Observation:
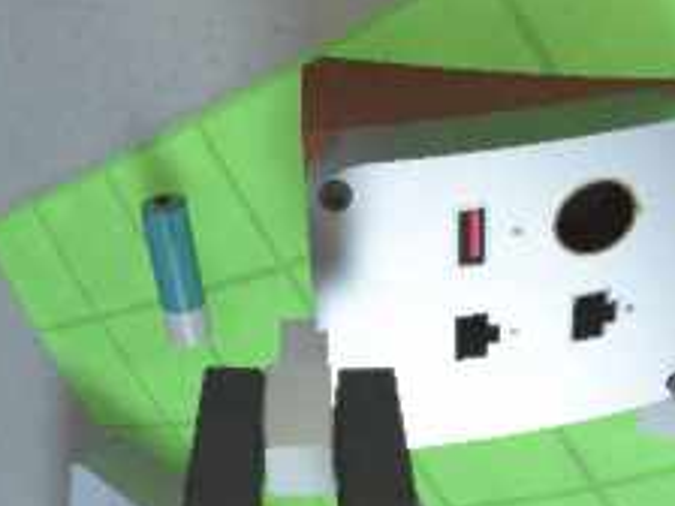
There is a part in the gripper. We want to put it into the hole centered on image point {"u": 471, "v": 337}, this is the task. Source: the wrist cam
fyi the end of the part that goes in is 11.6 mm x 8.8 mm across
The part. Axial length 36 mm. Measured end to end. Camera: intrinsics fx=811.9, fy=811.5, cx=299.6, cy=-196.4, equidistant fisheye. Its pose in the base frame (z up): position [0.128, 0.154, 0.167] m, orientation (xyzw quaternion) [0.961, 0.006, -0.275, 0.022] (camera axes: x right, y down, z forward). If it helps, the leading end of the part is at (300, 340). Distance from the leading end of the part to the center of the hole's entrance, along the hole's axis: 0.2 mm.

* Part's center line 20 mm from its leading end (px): (300, 407)
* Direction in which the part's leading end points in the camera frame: [0.00, 0.00, 1.00]
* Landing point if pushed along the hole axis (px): (300, 340)
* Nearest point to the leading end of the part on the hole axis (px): (471, 337)
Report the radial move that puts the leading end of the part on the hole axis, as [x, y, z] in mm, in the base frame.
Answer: [28.0, -1.2, -17.4]
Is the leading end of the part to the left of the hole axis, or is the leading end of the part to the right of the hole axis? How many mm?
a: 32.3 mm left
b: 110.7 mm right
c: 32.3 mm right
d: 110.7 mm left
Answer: a
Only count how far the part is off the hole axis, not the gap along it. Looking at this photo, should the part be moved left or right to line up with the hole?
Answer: It should be moved right.
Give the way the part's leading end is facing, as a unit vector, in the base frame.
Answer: [-0.53, -0.05, -0.85]
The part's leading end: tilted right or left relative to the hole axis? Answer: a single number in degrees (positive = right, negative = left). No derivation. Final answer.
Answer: 0
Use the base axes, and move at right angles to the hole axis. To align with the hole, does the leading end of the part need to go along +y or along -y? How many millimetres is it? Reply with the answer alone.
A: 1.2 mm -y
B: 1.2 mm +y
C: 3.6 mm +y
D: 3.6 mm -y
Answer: A
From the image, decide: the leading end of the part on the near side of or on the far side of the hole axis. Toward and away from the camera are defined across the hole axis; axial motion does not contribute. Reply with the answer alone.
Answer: Near side
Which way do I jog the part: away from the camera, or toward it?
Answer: away
